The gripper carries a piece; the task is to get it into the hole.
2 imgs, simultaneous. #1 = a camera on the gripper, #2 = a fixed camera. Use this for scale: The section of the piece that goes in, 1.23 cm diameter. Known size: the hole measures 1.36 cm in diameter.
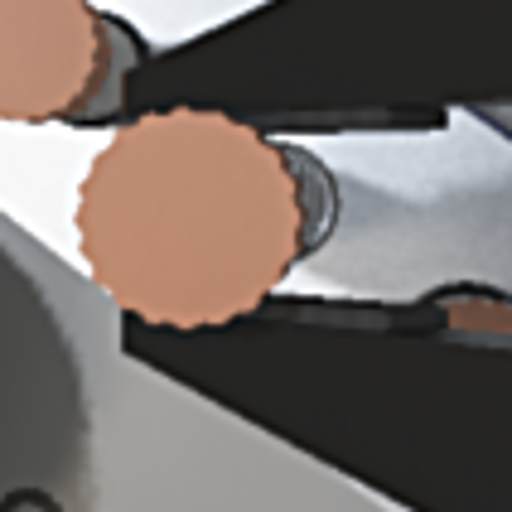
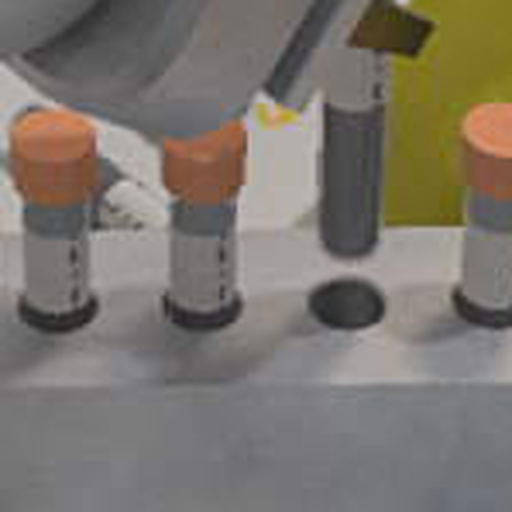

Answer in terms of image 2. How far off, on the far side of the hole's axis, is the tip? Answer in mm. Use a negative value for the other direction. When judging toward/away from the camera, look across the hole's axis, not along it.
-0.7
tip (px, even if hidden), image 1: (266, 202)
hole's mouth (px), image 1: (270, 203)
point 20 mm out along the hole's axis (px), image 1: (255, 206)
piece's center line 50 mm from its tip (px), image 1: (217, 211)
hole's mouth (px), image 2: (347, 302)
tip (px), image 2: (347, 244)
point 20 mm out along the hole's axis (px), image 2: (350, 218)
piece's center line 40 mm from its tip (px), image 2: (355, 69)
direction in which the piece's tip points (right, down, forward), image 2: [0.04, 0.85, 0.53]
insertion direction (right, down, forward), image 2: [0.04, 0.85, 0.53]
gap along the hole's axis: 14.4 mm
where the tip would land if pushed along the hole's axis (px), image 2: (345, 304)
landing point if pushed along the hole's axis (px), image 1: (276, 200)
